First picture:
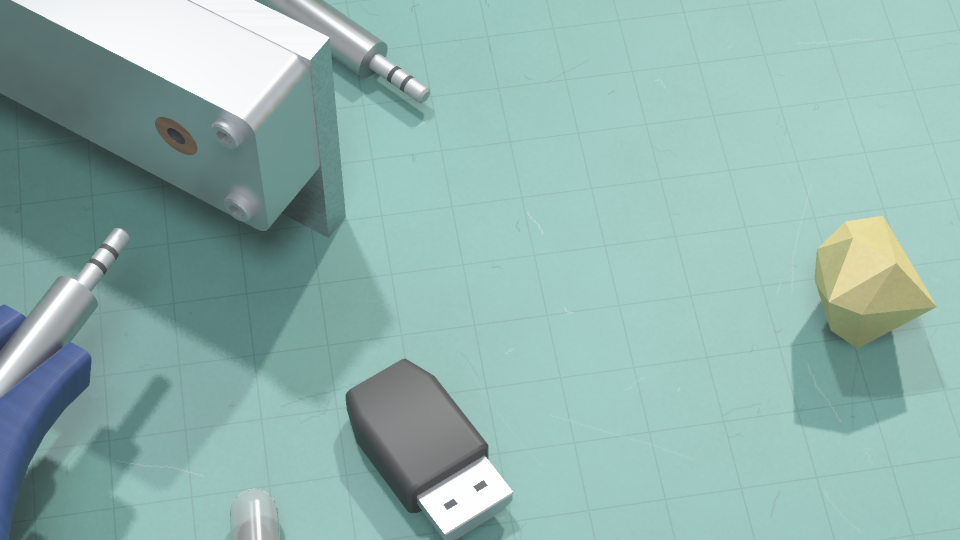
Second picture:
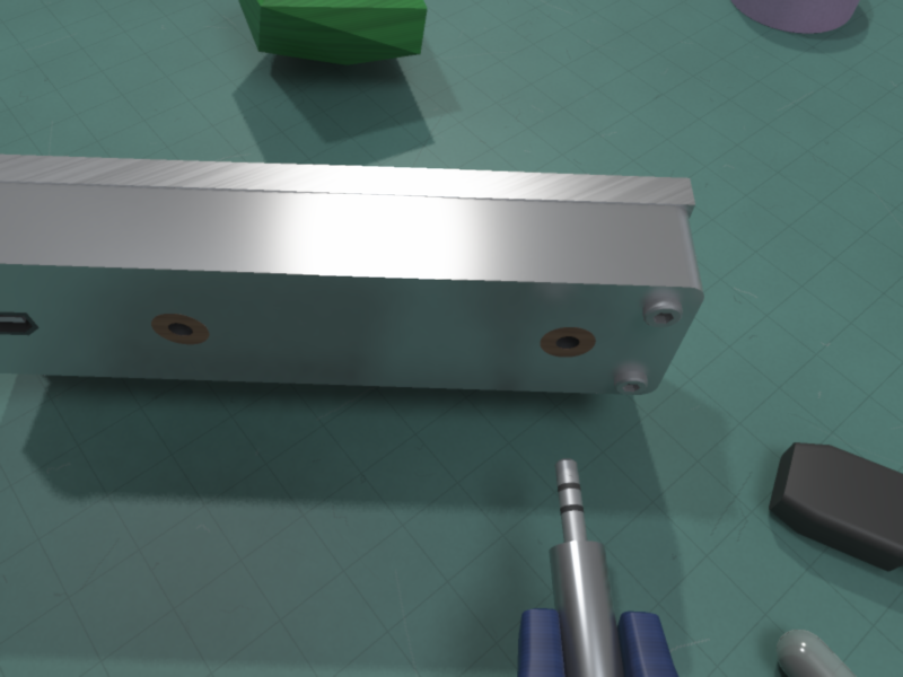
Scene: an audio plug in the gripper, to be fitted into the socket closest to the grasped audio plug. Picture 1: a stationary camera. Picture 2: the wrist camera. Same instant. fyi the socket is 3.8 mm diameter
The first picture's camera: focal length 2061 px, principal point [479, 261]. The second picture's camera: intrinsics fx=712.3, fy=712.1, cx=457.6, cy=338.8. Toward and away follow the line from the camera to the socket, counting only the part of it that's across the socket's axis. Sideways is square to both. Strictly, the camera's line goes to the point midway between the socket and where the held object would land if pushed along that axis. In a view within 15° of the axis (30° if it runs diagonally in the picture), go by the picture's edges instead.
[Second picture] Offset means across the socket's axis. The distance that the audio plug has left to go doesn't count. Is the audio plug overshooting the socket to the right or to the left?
left
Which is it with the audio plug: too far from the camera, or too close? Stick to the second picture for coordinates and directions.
Too far from the camera, 8.5 mm.
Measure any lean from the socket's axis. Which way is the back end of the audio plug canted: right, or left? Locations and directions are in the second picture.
It's canted right.
